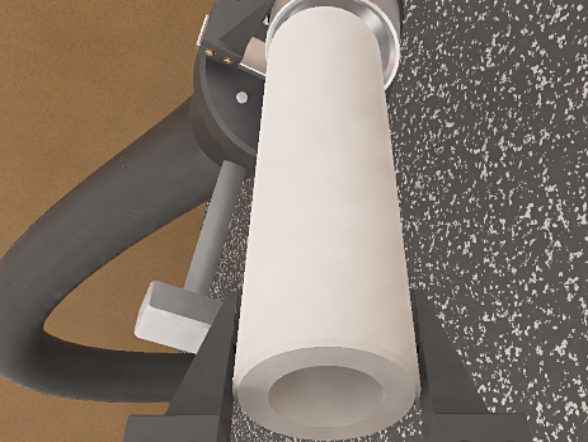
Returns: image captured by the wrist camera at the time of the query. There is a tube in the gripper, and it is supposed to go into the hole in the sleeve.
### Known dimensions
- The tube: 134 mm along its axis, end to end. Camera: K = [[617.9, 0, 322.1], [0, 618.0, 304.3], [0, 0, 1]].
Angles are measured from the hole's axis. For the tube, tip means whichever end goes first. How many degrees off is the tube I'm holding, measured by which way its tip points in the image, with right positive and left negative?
-3°

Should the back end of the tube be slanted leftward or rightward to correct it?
It should be slanted leftward.

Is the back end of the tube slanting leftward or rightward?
It slants rightward.

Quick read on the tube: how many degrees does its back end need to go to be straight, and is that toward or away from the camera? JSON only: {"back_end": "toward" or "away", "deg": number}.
{"back_end": "away", "deg": 5}

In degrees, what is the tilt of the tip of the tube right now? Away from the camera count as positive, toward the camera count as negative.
+5°

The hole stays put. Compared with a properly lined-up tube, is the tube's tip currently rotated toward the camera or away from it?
The tip is rotated 5° away from the camera.

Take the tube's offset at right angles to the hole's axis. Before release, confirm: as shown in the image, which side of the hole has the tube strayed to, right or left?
Left

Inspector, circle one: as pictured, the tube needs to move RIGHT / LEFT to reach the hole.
Right
